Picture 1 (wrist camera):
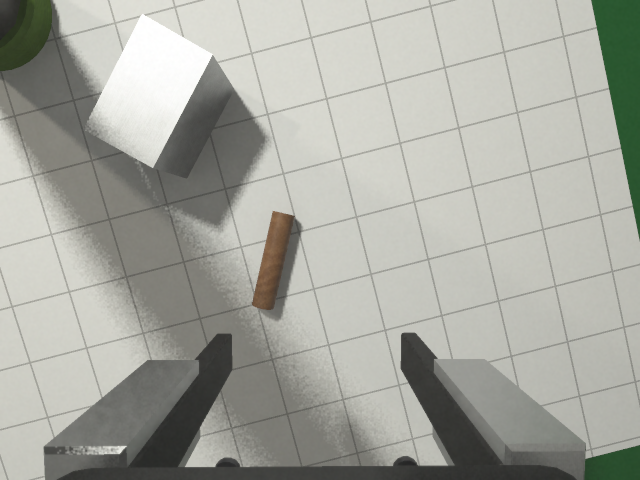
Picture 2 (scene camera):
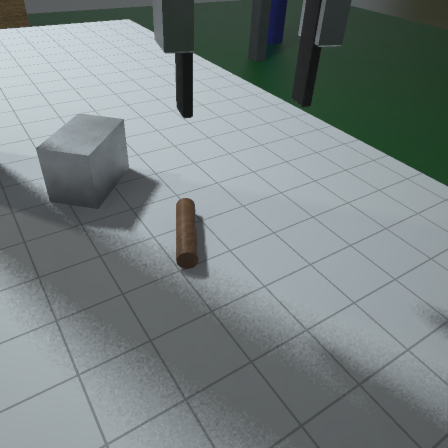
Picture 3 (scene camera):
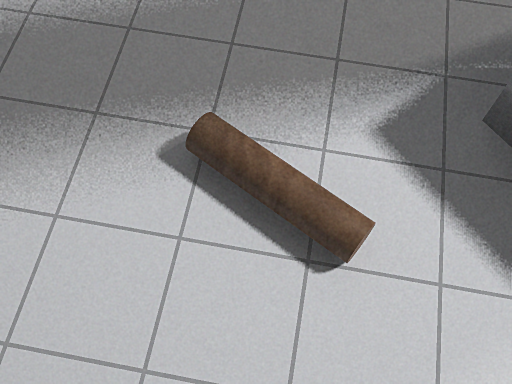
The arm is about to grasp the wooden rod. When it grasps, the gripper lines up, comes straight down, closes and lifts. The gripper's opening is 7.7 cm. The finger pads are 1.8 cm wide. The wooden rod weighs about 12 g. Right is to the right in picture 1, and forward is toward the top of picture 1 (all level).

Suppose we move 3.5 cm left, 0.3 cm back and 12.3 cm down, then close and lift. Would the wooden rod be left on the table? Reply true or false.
false

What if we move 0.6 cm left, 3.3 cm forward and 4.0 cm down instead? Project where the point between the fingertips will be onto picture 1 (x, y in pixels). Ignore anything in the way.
[305, 266]

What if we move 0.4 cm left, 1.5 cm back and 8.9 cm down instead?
[310, 324]

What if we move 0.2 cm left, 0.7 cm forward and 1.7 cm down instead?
[313, 324]

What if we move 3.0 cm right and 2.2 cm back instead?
[381, 397]
